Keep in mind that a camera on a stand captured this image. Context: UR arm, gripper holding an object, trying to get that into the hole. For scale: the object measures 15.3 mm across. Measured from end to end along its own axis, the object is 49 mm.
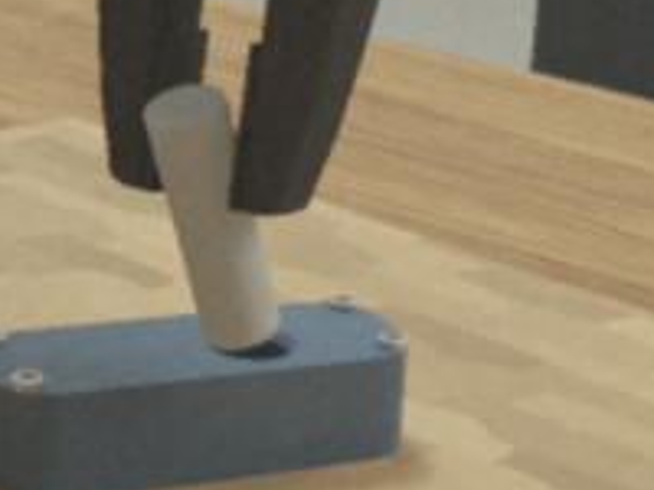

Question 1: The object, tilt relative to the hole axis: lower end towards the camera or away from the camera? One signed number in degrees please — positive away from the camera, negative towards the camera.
+16

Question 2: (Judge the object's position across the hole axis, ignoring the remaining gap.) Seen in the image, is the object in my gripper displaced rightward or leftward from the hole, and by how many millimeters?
Leftward, 2 mm

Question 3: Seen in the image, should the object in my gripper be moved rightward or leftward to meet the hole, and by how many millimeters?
Rightward, 2 mm

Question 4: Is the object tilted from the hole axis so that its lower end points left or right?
Right

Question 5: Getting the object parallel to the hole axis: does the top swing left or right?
Right

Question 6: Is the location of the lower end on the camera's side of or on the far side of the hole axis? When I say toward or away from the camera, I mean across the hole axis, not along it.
Camera's side

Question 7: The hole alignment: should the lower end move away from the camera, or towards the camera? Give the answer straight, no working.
Away

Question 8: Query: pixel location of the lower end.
(241, 325)

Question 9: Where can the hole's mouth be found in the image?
(251, 343)

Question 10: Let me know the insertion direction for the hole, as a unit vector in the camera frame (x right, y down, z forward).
[-0.07, 0.93, 0.36]

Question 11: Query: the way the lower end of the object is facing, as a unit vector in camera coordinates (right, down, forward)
[0.16, 0.79, 0.60]

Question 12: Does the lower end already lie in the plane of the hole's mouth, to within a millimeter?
No

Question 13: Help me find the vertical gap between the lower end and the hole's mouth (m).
0.011 m

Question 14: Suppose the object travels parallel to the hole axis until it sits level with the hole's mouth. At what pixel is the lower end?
(238, 376)
